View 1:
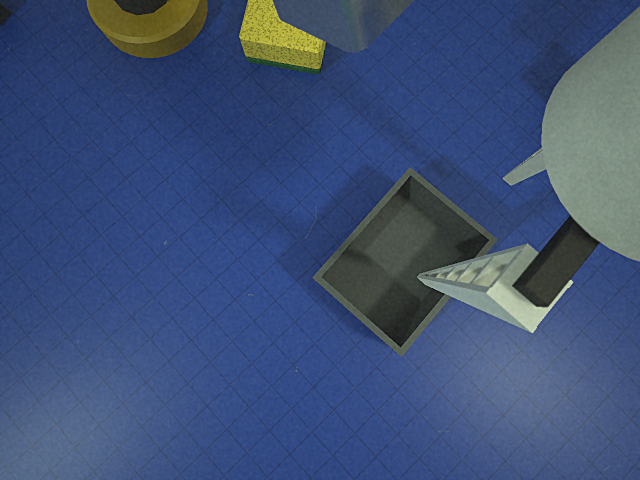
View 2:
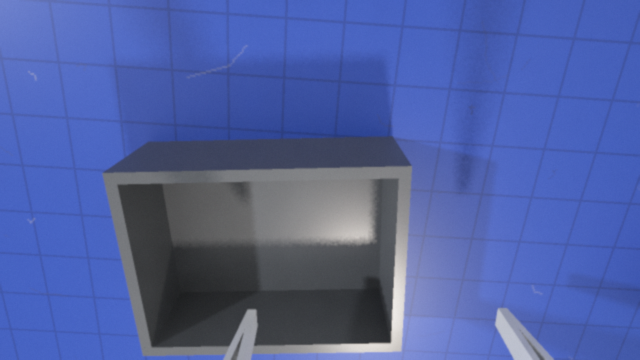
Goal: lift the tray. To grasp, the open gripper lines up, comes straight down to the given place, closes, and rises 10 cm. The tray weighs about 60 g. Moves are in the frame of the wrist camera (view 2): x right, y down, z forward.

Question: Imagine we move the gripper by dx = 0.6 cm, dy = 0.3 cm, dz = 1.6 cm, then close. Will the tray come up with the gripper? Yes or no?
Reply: Yes

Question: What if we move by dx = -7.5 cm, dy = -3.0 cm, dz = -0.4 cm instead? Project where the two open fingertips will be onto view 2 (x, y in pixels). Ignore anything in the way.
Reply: [33, 233] and [278, 231]
